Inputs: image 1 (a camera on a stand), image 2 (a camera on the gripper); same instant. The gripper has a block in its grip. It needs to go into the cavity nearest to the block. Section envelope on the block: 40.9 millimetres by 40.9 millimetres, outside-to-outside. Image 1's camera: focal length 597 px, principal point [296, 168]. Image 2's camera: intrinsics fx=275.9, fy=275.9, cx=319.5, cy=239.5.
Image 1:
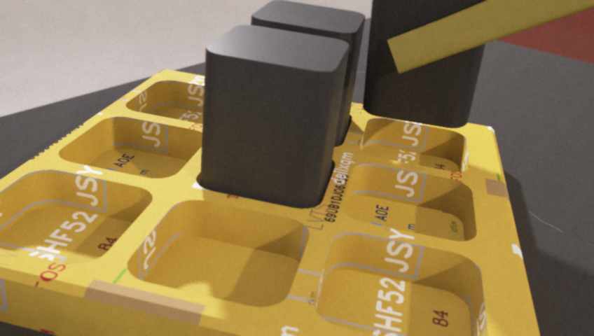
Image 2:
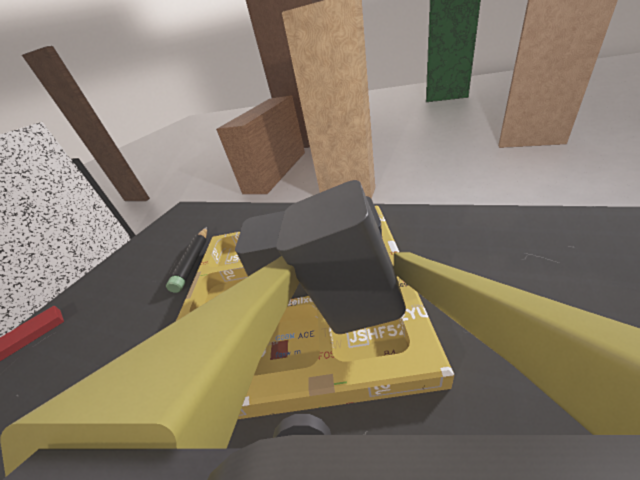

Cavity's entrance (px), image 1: [415, 142]
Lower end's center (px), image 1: [419, 94]
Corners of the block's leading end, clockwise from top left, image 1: [378, 63], [473, 77], [466, 131], [359, 114]
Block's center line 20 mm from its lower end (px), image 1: [425, 50]
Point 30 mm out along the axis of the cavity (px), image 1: [430, 74]
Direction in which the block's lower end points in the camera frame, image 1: [0.00, 0.77, 0.63]
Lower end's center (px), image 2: [364, 297]
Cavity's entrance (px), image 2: [365, 323]
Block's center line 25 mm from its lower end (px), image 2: [348, 266]
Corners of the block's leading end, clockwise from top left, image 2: [330, 282], [392, 262], [409, 317], [331, 337]
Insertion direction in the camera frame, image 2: [0.19, 0.78, 0.60]
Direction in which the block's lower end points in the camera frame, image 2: [0.41, 0.75, 0.52]
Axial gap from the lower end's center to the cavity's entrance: 20 mm
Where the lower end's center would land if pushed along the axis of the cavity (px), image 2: [367, 319]
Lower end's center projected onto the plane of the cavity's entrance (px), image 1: [409, 139]
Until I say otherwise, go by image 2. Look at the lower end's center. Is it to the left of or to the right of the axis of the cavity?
Right
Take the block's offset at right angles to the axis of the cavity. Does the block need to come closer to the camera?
Yes.
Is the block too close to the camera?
No.
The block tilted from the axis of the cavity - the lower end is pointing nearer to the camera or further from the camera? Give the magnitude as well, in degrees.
2° nearer
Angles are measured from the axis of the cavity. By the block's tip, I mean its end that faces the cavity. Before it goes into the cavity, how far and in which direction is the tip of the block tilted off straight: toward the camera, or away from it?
2° toward the camera
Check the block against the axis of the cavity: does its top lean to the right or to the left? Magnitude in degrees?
14° left
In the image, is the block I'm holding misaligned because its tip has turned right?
Yes
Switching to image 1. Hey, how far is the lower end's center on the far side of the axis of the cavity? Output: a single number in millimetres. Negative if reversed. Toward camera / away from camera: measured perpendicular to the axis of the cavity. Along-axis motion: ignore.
1
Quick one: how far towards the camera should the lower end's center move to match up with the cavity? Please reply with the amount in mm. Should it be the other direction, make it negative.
1
